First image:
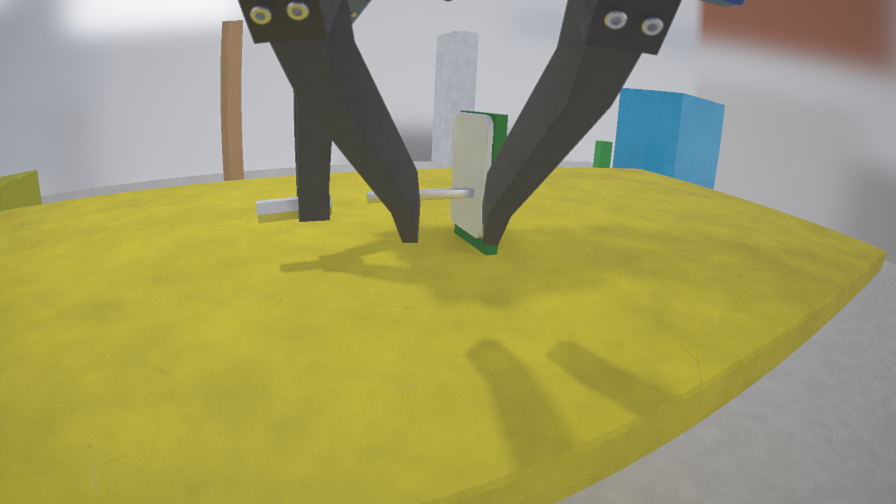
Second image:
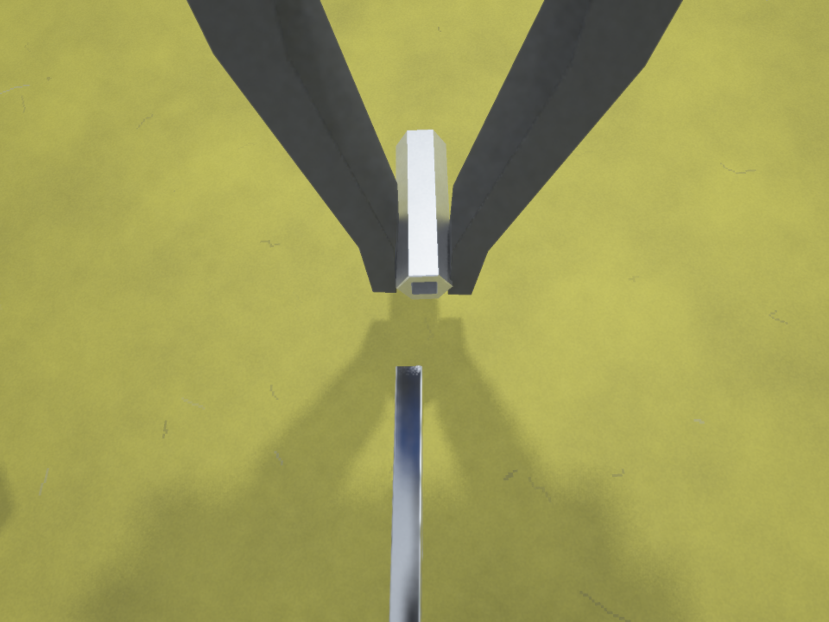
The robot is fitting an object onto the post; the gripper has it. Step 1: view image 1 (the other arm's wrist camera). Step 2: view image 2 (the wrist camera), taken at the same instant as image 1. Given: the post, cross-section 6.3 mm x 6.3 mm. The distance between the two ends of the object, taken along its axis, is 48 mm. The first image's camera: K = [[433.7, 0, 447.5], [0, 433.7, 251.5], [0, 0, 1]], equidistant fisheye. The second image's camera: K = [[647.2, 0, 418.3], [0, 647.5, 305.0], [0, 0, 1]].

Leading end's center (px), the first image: [330, 204]
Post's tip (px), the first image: [367, 197]
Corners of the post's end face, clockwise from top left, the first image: [366, 192], [368, 194], [368, 203], [366, 201]
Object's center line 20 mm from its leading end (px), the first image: [300, 207]
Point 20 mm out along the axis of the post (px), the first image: [336, 199]
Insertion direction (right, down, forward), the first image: [0.92, -0.09, 0.38]
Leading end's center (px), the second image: [424, 288]
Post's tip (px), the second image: [409, 370]
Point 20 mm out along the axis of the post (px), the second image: [411, 296]
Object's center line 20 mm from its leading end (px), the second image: [422, 224]
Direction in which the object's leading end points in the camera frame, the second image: [0.02, 0.89, -0.45]
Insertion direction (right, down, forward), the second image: [-0.01, 0.90, -0.43]
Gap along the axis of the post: 24 mm
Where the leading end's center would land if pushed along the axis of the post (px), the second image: [423, 375]
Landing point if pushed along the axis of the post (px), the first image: [366, 201]

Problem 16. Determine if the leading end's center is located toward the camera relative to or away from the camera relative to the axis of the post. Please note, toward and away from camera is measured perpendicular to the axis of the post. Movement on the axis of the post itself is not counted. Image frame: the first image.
Away

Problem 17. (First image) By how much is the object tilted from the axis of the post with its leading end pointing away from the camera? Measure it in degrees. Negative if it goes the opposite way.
1
